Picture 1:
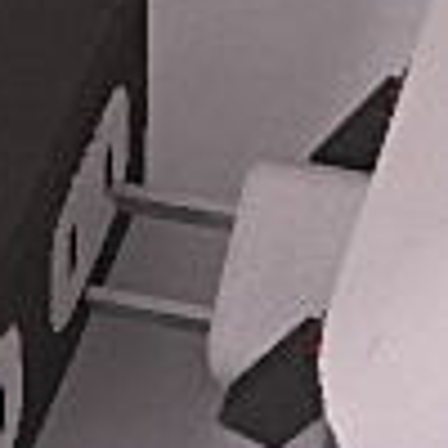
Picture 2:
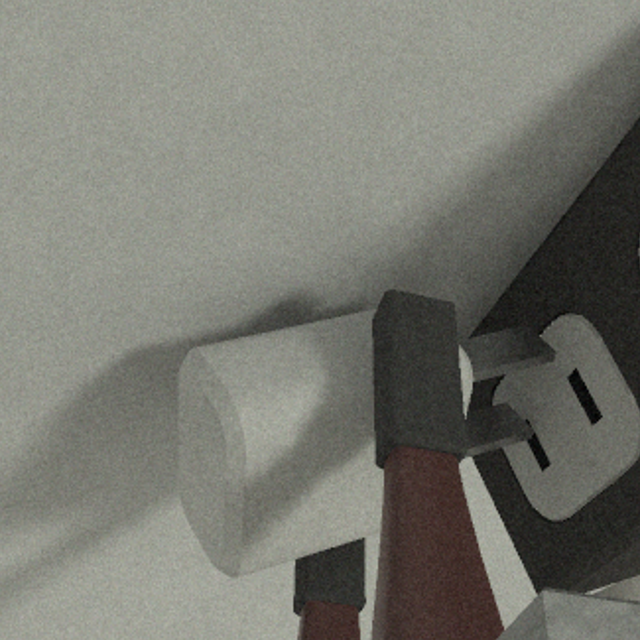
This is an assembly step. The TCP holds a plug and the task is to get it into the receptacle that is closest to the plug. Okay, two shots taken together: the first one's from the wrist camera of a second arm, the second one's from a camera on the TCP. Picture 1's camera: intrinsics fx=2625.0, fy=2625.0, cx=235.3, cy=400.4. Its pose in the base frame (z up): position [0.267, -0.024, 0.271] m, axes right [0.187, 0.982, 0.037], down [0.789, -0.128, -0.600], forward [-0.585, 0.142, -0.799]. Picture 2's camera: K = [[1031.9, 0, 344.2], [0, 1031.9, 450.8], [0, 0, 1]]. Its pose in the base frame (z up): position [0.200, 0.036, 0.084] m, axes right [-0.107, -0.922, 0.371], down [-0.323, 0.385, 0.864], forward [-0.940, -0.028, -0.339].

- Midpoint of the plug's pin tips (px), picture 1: (100, 246)
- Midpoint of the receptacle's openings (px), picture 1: (91, 208)
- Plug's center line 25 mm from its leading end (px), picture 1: (312, 286)
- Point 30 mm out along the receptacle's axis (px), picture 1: (346, 273)
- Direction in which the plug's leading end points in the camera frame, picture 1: [-0.97, -0.19, 0.13]
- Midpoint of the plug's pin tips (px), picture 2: (531, 382)
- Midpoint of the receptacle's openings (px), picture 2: (558, 421)
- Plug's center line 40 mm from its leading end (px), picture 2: (251, 456)
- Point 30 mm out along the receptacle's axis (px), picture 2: (358, 468)
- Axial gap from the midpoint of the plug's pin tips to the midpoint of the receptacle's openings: 1 mm
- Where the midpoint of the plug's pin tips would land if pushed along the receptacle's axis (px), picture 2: (537, 380)
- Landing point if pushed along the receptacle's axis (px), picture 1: (91, 244)
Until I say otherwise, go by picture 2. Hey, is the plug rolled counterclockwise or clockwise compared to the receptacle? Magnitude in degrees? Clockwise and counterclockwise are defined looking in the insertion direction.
Counterclockwise, 23°
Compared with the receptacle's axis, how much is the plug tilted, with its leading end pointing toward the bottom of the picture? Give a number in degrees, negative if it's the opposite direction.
-3
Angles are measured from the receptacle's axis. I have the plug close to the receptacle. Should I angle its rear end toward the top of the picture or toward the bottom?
Top
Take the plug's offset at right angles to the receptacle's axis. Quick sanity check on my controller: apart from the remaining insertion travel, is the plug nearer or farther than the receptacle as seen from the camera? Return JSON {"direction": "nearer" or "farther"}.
{"direction": "farther"}
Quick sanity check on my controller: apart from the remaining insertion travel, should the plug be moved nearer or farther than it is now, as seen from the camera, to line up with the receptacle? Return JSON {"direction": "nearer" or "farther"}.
{"direction": "nearer"}
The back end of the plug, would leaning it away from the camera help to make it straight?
No
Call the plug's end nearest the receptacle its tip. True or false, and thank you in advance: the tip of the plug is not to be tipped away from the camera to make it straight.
False
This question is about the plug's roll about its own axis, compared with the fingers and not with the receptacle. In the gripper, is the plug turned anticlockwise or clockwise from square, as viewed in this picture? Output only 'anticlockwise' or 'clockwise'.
anticlockwise
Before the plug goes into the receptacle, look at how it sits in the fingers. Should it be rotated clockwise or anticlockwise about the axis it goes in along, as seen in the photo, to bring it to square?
It should be rotated clockwise.
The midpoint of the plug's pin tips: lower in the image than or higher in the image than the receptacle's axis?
Higher
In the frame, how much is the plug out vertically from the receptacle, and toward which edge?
6 mm, toward the top edge
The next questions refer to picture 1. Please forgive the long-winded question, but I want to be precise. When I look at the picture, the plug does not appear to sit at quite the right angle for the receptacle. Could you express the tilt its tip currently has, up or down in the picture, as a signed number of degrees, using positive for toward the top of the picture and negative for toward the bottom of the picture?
-4°
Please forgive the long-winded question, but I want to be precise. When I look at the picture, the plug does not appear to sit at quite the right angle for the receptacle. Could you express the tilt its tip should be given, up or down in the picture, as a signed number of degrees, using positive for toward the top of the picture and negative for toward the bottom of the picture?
+4°
